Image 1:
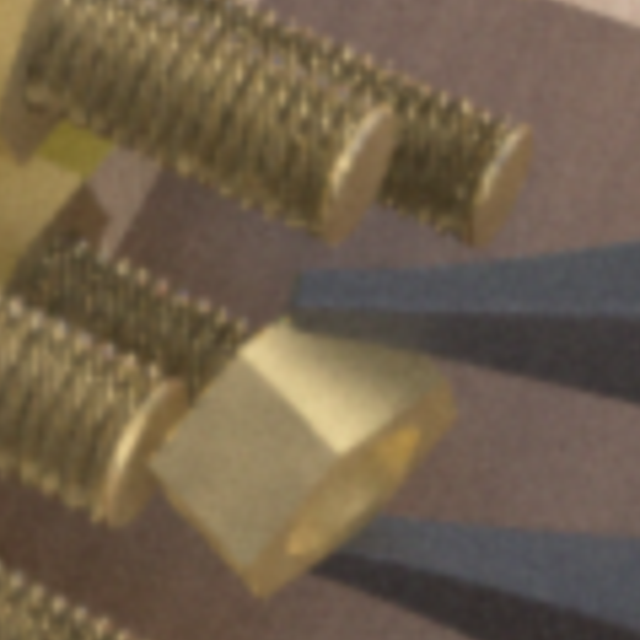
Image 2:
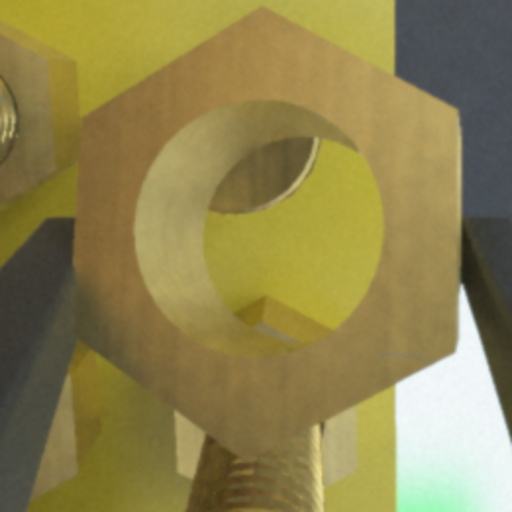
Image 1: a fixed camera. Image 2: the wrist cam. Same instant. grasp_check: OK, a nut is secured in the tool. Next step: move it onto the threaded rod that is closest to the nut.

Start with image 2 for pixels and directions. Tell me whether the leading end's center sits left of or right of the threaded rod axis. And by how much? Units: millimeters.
7.4 mm right

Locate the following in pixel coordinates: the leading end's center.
[299, 237]

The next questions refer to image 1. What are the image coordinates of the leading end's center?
[255, 387]

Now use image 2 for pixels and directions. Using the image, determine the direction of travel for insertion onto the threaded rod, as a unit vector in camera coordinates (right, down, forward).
[0.03, -0.15, 0.99]

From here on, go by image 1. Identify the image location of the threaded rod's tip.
[150, 456]

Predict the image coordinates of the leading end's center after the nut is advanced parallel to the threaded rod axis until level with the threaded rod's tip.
[198, 360]

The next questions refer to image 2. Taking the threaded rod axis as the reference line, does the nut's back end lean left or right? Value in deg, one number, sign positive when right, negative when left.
-13

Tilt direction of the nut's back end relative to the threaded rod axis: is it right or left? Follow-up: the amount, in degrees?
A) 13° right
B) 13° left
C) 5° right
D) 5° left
B

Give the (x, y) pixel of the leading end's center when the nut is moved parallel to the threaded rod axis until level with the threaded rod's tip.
[299, 223]

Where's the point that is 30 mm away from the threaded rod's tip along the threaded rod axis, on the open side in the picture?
[197, 160]

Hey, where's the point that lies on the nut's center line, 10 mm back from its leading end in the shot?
[275, 231]

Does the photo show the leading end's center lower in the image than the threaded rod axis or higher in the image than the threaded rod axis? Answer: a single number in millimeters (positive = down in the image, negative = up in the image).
10.5

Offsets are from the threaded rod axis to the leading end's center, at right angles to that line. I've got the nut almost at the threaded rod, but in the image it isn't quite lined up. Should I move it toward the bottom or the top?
top

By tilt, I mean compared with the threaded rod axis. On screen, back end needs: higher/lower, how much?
Lower, 15°

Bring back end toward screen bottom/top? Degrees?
Toward screen bottom, 15°

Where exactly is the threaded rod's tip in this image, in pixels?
[232, 129]

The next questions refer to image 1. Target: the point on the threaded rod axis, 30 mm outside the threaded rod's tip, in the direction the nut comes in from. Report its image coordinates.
[374, 568]
